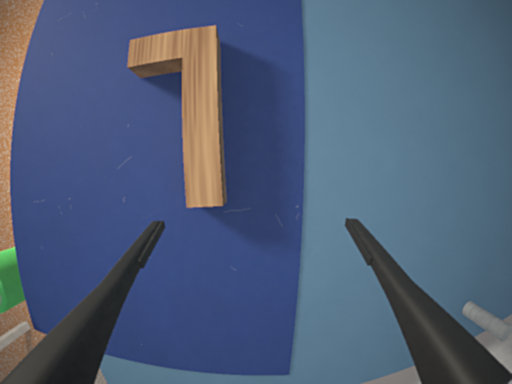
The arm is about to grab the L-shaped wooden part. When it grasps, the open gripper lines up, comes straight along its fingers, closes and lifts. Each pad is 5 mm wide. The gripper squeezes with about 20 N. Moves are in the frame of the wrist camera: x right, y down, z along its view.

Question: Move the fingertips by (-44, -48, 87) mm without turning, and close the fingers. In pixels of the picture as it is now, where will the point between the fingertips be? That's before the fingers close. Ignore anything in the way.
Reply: (205, 156)

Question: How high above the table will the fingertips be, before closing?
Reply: 9 mm

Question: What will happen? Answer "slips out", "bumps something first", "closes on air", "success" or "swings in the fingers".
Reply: success
